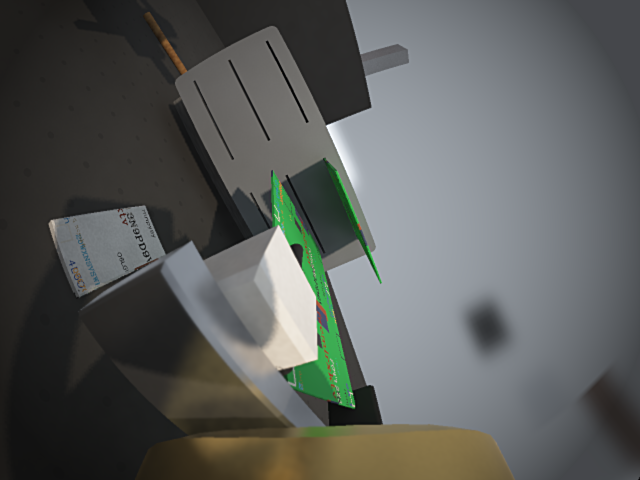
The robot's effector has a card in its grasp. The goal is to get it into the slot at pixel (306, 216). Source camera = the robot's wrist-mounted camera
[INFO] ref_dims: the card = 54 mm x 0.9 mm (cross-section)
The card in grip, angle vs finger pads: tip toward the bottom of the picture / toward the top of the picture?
up

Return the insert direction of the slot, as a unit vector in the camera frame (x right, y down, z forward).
[-0.03, -0.38, 0.92]

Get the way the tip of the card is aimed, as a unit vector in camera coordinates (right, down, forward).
[-0.14, -0.66, 0.74]

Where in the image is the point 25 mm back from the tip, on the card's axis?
(304, 249)

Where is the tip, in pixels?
(297, 213)

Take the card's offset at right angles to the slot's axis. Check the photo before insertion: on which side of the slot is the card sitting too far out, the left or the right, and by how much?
The left, 4.6 mm

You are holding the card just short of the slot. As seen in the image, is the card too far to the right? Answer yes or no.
No

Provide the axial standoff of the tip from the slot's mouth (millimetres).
25.4

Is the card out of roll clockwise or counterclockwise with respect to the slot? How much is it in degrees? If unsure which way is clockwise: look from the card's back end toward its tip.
0 deg

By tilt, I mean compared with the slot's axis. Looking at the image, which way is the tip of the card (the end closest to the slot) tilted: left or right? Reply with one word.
left

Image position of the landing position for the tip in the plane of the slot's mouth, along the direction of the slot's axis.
(298, 200)

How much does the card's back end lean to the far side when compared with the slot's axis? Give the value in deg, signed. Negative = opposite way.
+19

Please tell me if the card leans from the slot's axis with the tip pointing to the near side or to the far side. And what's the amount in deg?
19 deg to the near side

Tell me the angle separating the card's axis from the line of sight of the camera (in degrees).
37

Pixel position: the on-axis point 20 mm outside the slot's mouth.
(307, 228)

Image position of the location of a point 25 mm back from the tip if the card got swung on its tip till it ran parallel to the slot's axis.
(296, 233)

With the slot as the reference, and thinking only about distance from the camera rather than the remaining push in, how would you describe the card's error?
Closer to the camera than the target

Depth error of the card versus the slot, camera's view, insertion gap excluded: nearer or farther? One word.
nearer
